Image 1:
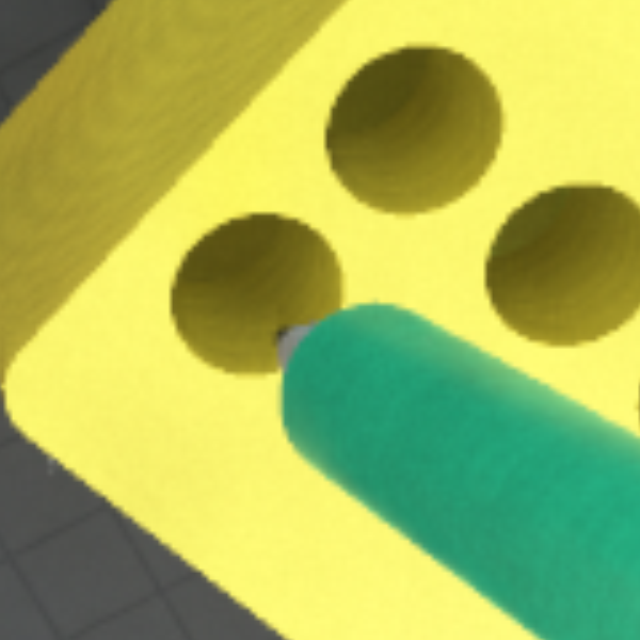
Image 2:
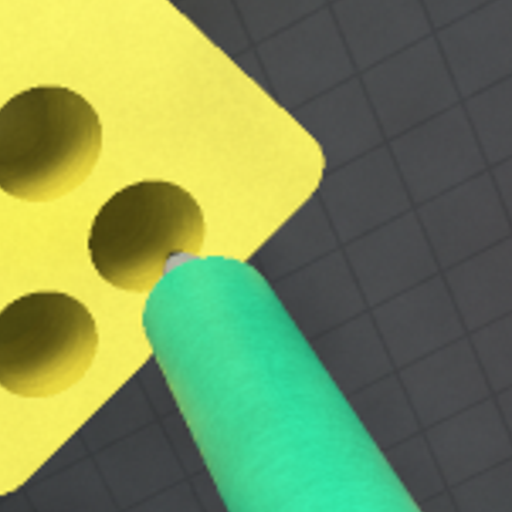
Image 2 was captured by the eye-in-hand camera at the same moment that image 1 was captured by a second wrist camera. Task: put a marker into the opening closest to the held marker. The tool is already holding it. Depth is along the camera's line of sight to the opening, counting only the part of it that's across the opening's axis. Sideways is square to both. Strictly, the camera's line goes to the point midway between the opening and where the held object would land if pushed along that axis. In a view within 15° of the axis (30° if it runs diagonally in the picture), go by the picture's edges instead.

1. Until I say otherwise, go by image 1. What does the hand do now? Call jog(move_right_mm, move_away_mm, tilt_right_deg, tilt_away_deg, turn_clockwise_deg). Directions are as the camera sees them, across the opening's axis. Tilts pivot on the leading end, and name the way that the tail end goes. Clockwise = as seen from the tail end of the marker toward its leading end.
jog(0.0, 0.0, -11, 2, 0)
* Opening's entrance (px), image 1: (257,295)
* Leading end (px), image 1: (282,337)
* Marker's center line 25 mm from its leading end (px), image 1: (402,415)
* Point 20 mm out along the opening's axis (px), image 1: (309,382)
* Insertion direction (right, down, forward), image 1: [-0.01, -0.35, 0.94]
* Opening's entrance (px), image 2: (146,236)
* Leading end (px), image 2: (174,255)
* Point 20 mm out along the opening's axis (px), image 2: (204,275)
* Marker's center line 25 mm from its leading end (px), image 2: (220,336)
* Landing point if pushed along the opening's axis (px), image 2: (146,236)
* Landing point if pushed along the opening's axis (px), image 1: (257,295)
